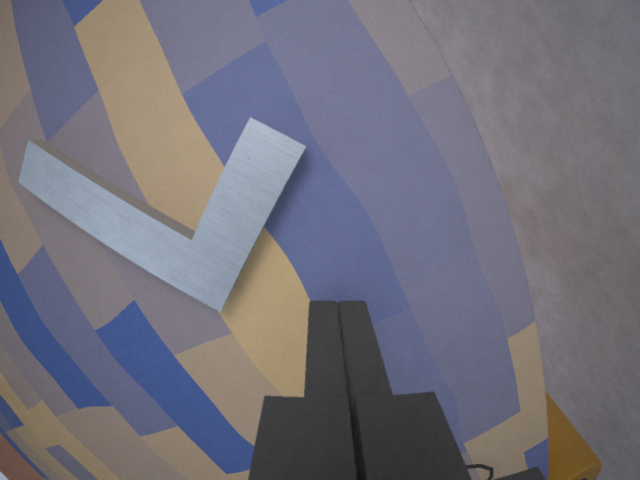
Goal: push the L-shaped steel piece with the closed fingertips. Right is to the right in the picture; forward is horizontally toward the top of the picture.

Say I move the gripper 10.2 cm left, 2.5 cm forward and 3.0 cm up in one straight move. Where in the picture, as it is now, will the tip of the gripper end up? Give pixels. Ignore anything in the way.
(108, 284)

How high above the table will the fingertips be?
3.5 cm

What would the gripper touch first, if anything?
Nothing
